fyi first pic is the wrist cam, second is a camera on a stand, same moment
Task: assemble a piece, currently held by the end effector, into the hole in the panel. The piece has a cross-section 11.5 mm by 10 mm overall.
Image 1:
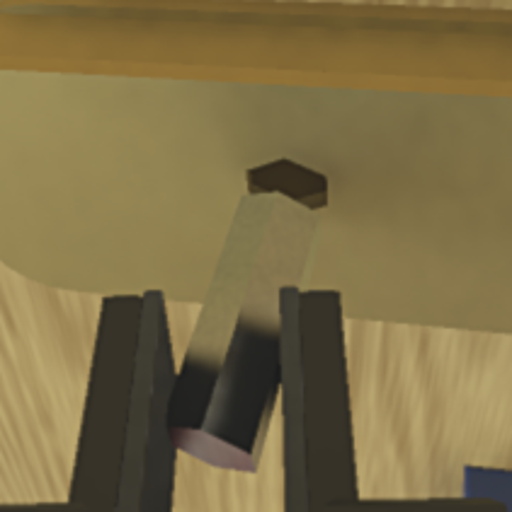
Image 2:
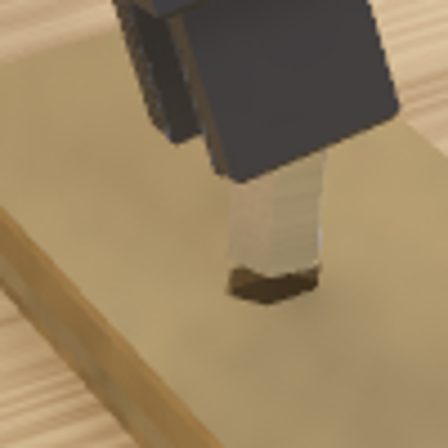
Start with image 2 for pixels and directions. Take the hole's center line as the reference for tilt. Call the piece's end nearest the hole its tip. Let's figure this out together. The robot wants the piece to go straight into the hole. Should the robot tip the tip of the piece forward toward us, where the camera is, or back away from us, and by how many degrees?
Forward toward us, 7 degrees.

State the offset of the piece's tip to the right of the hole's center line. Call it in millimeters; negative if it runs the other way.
+0.7

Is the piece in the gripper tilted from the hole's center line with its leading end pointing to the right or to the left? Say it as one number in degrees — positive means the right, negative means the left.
-10

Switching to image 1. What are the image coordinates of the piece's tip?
(281, 216)

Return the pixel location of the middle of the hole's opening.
(287, 188)

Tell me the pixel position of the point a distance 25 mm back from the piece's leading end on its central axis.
(216, 423)

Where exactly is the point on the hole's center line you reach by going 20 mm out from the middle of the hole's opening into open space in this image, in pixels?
(267, 336)

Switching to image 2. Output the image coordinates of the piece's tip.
(274, 248)

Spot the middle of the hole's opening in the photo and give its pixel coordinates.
(273, 279)

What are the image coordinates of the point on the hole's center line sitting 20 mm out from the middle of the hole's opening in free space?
(249, 121)

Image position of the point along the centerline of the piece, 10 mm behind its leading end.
(278, 173)

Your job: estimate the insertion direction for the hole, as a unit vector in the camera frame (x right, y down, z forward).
[0.12, 0.88, 0.45]

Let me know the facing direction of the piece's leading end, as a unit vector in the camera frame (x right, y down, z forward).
[-0.07, 0.84, 0.55]

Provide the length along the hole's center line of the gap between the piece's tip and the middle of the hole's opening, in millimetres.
3.9 mm

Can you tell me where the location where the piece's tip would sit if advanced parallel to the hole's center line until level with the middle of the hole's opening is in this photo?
(279, 278)

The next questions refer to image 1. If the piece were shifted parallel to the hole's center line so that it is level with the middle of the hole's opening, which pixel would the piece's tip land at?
(285, 190)
